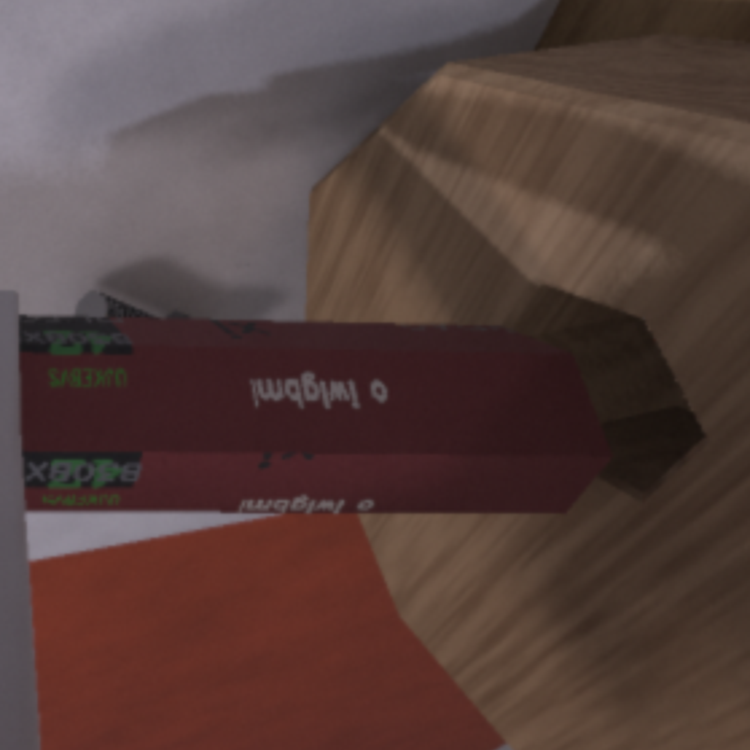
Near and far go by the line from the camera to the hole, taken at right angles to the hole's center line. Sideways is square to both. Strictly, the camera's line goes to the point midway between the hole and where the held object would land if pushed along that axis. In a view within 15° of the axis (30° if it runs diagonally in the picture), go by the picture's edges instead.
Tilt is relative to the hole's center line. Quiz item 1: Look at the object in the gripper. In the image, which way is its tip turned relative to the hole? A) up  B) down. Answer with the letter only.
B
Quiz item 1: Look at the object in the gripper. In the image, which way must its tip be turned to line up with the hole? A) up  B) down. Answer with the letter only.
A
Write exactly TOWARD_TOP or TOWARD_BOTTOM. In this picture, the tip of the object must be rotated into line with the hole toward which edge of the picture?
TOWARD_TOP
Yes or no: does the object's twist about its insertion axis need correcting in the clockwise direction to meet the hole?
Yes
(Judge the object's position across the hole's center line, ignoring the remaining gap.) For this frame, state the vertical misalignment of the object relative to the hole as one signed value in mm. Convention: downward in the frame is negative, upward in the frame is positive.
-2 mm
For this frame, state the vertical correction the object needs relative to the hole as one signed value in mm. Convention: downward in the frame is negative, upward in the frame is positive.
+2 mm
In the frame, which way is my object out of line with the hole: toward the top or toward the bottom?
bottom
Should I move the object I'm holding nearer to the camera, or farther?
I should move it nearer.
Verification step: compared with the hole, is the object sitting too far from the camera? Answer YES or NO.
YES
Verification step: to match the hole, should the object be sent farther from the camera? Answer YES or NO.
NO
